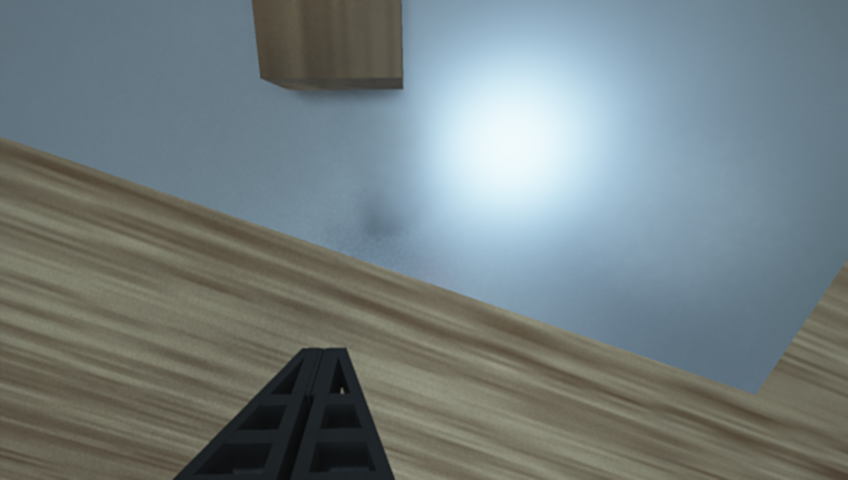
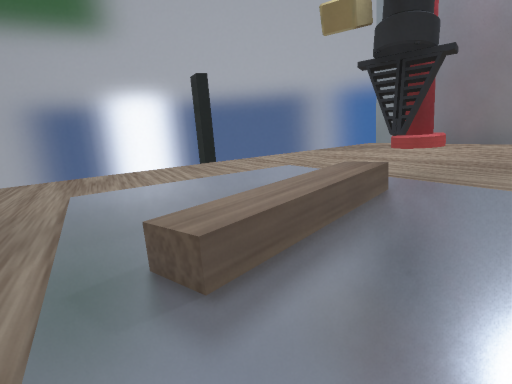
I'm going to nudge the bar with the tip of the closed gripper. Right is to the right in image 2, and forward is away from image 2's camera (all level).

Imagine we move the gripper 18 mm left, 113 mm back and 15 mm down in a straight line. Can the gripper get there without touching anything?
Yes
